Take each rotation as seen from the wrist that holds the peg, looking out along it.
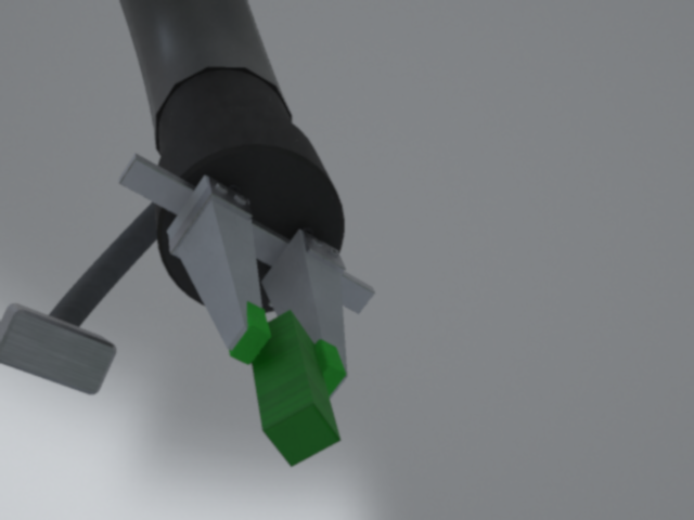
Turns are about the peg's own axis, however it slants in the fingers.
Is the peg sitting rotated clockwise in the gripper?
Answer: No
